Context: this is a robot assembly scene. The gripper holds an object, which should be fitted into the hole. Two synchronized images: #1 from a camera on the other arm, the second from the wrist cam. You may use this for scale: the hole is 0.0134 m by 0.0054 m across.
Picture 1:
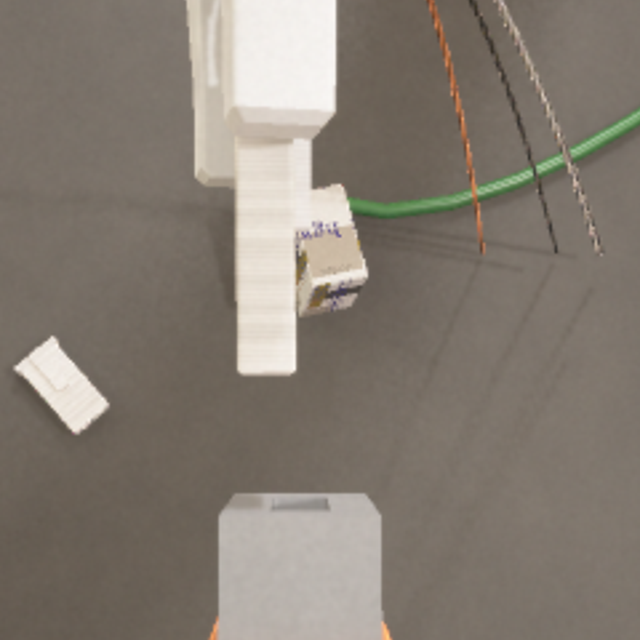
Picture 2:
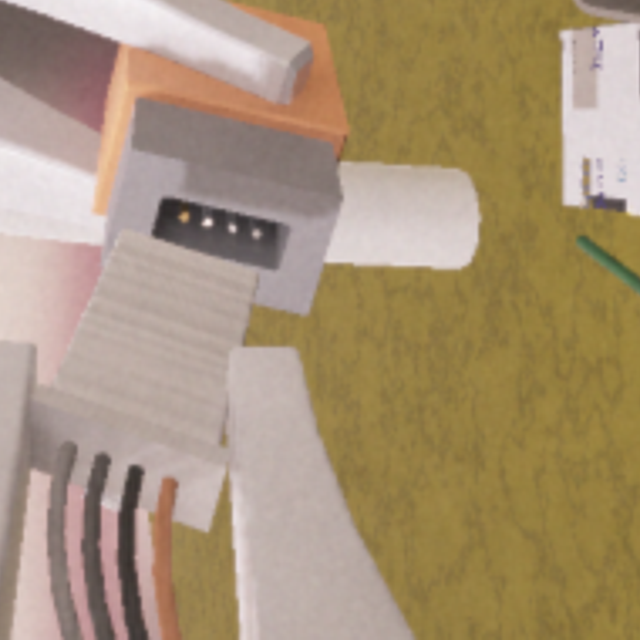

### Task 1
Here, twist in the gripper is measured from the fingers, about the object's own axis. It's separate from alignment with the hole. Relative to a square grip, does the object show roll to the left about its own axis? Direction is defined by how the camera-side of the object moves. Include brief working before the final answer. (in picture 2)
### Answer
Across its tip, its midline runs from (116, 249) to (254, 295)
Square in the fingers, that would run from (114, 263) to (256, 281)
So it's rolled about 12° to the right
So: no
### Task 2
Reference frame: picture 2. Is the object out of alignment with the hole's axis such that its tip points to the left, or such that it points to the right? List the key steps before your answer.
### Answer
Tip at (184, 272)
20 mm back along its center line: (138, 407)
If it were straight, that would be at (182, 422)
The difference has a component of 43.8 px to the left
At about 13.2 px/mm, that's 43.8 / 13.2 = 3.3 mm
Its rear end leans asin(3.3 / 20) = 9° that way, so its tip points to the right
So: right
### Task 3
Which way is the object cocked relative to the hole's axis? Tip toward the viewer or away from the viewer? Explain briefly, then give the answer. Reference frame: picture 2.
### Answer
If it were straight, the object would be seen about 33° from end-on
It's seen about 31° from end-on
Its rear end leans 33 - 31 = 2° toward the viewer, so its tip points away from the viewer
So: away
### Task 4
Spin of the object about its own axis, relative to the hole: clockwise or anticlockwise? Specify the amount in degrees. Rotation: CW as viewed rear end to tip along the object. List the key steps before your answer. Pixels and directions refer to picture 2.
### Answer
Across its tip, its midline runs from (116, 249) to (254, 295)
Matched to the hole, that would run from (116, 249) to (254, 295)
So it's rolled about 0°
So: 0°
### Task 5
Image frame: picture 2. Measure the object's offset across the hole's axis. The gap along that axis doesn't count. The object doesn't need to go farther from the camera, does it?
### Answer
Yes, it does.
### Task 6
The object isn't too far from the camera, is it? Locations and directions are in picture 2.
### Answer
No, it isn't.
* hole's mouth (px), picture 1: (300, 503)
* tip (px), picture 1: (268, 364)
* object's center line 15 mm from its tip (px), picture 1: (266, 199)
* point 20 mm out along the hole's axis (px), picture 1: (300, 290)
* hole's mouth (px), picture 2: (220, 233)
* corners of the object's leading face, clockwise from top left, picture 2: (122, 225), (261, 271), (247, 319), (109, 273)
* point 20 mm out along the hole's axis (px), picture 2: (224, 360)
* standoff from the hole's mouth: 12.9 mm
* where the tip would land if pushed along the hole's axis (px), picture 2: (185, 198)
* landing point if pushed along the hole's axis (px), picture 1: (267, 508)
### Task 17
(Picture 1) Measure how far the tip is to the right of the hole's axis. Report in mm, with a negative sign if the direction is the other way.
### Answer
-3.0
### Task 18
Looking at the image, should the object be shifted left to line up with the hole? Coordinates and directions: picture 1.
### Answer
No
